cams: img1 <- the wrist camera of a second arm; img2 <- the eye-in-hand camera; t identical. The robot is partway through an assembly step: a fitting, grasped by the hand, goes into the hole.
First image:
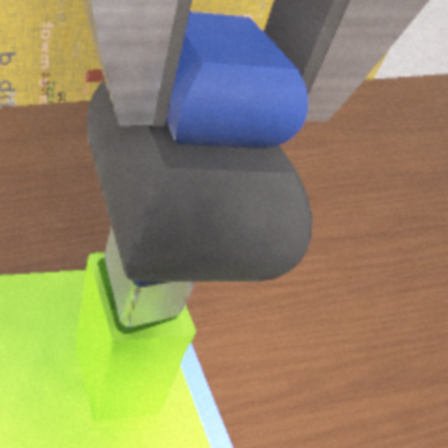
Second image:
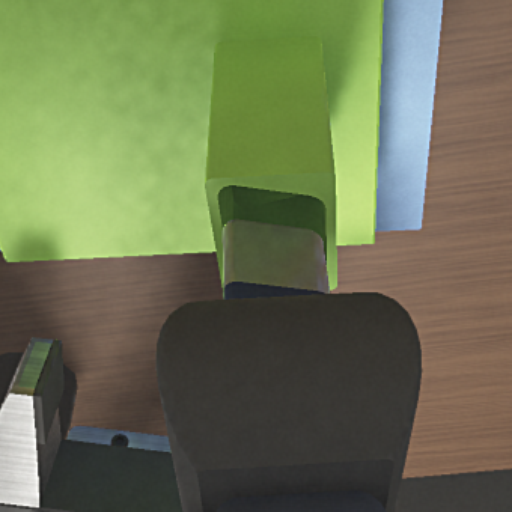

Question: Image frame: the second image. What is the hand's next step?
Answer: Tilt the fitting's back end 3° left, pivoting on its tip. Roll it 3° counterclockwise, as seen from its back end. Shift the fitting 3 mm towards the camera. Then guide it straight in.

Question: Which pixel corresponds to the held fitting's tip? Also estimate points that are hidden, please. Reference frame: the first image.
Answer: (142, 289)

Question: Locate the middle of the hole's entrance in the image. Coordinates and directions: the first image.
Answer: (139, 291)

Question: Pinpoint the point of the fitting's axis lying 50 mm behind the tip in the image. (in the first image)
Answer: (218, 68)

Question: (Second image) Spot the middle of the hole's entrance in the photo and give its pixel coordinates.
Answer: (275, 238)

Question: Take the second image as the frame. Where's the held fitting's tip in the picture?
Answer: (273, 266)

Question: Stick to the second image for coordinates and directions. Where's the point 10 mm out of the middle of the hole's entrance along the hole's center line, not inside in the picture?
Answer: (276, 287)

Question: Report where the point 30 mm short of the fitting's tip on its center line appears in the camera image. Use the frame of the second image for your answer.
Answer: (287, 438)

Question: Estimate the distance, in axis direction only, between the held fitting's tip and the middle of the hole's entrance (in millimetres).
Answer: 4 mm

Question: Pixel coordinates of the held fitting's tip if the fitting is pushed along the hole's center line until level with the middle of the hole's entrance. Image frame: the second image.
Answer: (272, 249)

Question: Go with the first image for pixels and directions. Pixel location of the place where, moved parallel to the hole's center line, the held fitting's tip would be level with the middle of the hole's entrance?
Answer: (139, 300)
